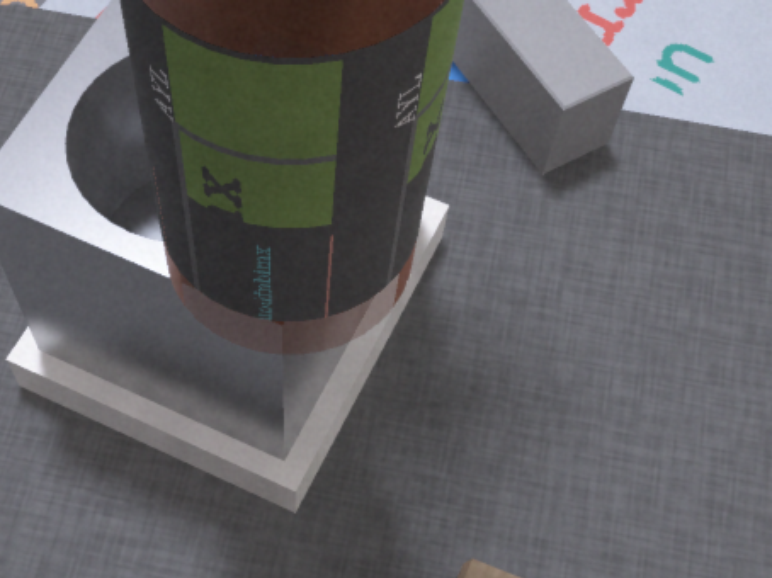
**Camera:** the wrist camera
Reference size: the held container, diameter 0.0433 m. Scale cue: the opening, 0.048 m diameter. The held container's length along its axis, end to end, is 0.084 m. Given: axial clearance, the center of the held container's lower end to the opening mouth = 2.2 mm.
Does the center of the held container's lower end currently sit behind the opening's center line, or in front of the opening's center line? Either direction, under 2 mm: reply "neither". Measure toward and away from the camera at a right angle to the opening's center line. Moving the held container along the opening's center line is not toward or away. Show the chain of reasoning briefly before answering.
Bottom at (289, 252), opening at (192, 137)
Gap along the axis ≈ 2.2 mm
Pushed straight in, it lands at (289, 260)
Its miss has a component of 128.8 px toward the viewer
Scale that way ≈ 4.47 px/mm
Offset = 128.8 / 4.47 = 28.8 mm
=> in front
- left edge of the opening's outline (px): (65, 145)
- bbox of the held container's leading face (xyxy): [178, 162, 400, 350]
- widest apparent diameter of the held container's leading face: 222 px
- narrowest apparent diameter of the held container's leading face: 186 px
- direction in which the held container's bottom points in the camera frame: [-0.01, 0.36, 0.93]
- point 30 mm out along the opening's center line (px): (176, 8)
